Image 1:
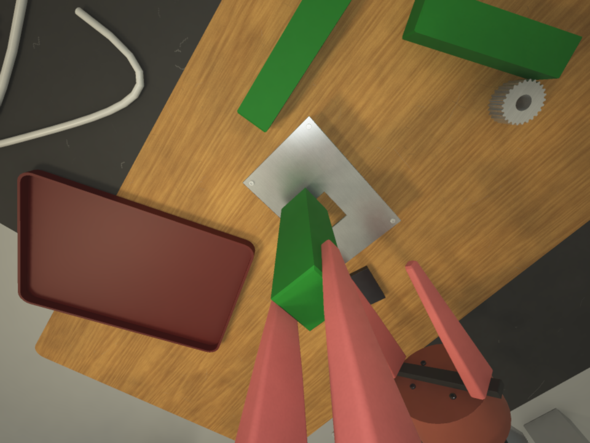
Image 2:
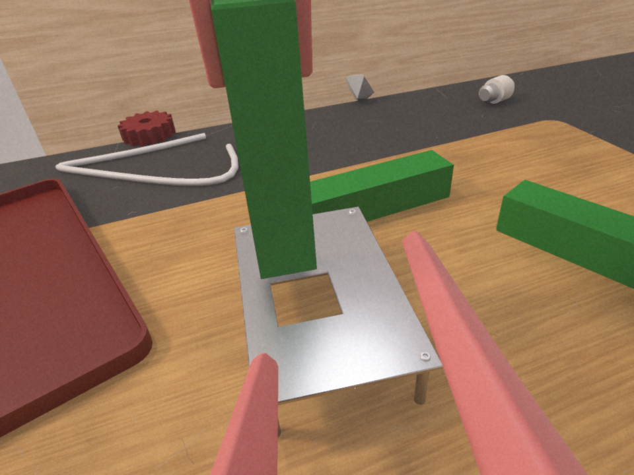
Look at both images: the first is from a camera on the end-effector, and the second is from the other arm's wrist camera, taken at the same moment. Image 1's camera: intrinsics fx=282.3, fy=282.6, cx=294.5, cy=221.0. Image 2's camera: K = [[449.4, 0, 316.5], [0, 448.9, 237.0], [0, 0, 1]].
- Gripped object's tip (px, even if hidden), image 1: (304, 208)
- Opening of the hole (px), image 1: (322, 214)
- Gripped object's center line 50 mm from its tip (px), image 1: (306, 236)
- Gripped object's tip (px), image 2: (285, 258)
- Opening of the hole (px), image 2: (304, 297)
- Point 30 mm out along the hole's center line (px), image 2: (299, 247)
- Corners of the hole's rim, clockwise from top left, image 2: (270, 282), (327, 272), (342, 313), (278, 326)
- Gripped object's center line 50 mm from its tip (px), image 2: (273, 167)
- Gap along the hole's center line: 10 mm
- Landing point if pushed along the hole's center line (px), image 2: (287, 274)
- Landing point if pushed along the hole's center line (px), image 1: (303, 204)
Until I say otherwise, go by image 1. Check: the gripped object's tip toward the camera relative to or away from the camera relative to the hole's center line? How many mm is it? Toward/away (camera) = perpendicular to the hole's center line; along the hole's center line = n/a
Toward, 12 mm
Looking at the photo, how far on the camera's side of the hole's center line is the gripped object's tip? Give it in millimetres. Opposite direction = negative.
12
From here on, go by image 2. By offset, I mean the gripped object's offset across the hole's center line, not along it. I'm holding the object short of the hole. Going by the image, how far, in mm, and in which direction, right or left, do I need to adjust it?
7 mm, right
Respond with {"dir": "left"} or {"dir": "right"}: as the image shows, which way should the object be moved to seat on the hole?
{"dir": "right"}
